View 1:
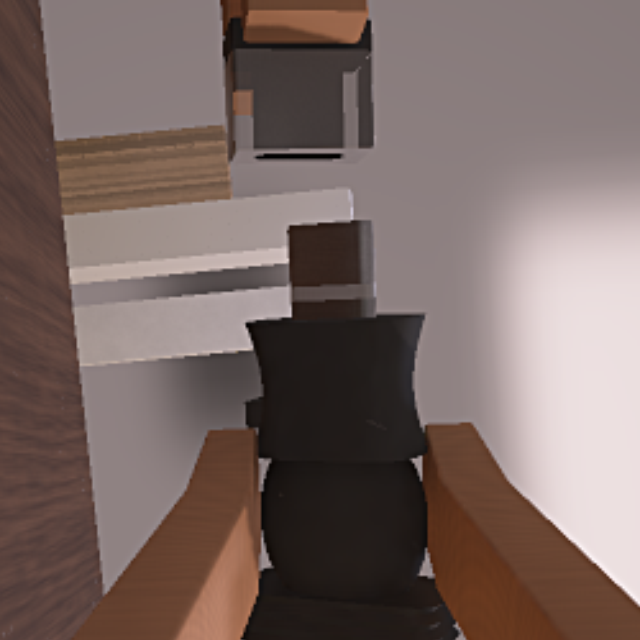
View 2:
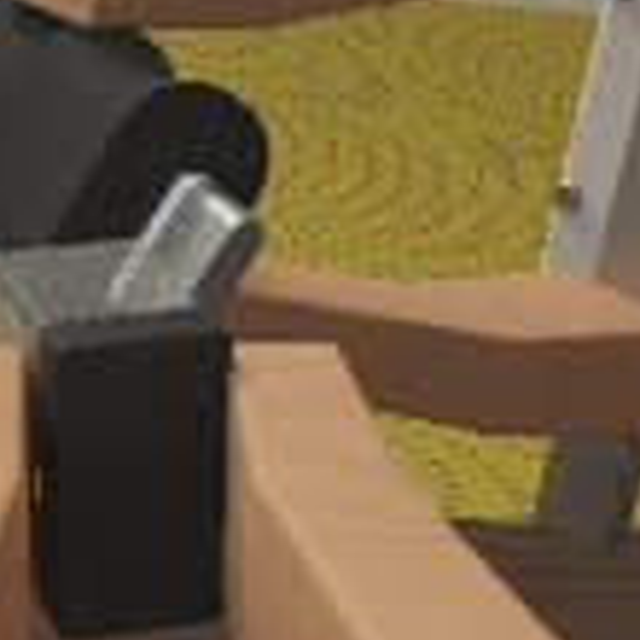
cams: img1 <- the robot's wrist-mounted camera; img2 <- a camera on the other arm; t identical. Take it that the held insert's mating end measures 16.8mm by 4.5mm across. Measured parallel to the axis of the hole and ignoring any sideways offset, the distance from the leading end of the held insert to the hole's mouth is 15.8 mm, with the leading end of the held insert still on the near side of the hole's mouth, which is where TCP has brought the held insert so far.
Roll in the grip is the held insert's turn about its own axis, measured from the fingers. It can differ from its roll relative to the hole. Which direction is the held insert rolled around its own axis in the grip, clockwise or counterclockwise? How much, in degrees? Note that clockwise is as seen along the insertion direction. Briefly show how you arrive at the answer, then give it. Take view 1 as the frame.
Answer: Across its tip, its midline runs from (290, 225) to (369, 219)
Square in the fingers, that would run from (286, 225) to (372, 220)
So it's rolled about 24° counterclockwise
Answer: Counterclockwise, 24 deg
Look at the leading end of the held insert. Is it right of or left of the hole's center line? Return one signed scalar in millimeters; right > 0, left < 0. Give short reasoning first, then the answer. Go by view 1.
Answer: Tip at (329, 222), hole at (299, 156)
Gap along the axis ≈ 15.8 mm
Pushed straight in, it lands at (326, 133)
Its miss has a component of 27.6 px right
Scale that way ≈ 5.24 px/mm
Offset = 27.6 / 5.24 = 5.3 mm
Answer: 5.3
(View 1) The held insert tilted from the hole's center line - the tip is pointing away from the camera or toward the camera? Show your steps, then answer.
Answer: If it were straight, the held insert would be seen about 82° from end-on
It's seen about 88° from end-on
Its rear end leans 88 - 82 = 6° away from the camera, so its tip points toward the camera
Answer: Toward
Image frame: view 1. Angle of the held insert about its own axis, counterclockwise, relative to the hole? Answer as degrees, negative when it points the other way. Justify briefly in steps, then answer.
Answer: Across its tip, its midline runs from (290, 225) to (369, 219)
Matched to the hole, that would run from (287, 225) to (371, 220)
So it's rolled about 35° counterclockwise
Answer: 35
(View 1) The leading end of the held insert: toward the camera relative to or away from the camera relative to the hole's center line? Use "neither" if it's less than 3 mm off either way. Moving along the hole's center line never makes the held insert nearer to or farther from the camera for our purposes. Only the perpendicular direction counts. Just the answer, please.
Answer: Toward
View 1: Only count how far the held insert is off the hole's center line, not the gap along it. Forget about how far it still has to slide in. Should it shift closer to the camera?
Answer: No
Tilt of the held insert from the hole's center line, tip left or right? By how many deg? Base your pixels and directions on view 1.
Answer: Left, 1 deg
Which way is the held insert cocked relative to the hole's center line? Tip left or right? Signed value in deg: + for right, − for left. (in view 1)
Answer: -1
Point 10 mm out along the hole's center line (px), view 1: (301, 208)
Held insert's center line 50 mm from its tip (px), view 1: (341, 488)
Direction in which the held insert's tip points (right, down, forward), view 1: [-0.06, -0.97, -0.23]
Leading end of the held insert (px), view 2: (213, 289)
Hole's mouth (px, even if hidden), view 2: (64, 384)
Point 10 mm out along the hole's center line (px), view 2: (35, 345)
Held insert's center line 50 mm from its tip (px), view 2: (37, 138)
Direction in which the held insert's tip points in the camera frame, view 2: [0.37, 0.42, -0.83]
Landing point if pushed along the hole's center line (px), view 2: (269, 346)
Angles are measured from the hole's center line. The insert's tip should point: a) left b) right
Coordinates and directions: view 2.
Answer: a
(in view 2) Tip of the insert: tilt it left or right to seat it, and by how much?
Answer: Left by 5°
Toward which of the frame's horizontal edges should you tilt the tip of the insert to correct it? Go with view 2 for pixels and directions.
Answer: Toward the top edge
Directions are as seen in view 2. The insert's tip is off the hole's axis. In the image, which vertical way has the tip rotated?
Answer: Down
